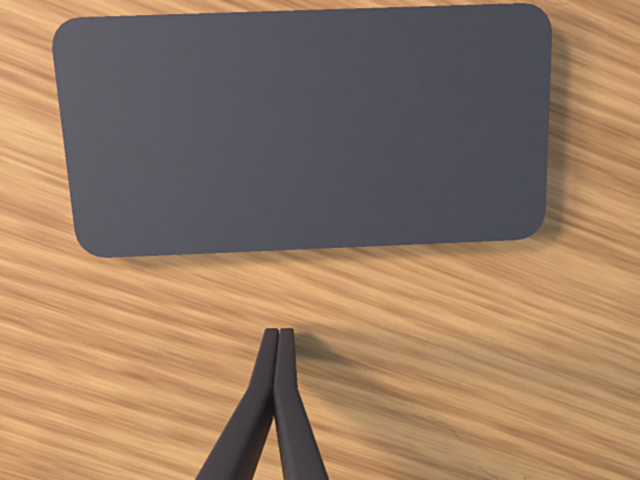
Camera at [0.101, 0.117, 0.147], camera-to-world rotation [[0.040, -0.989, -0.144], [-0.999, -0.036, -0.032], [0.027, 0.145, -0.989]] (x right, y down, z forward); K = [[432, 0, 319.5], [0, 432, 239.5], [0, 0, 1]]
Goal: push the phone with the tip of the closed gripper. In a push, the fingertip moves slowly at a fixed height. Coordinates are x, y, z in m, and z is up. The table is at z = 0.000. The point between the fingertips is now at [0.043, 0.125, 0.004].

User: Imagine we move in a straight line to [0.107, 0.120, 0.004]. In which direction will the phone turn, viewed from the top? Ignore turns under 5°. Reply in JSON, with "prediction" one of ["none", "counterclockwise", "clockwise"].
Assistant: {"prediction": "none"}

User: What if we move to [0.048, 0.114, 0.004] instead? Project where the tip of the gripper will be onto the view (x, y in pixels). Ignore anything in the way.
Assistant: [313, 331]

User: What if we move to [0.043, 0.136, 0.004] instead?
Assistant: [249, 343]
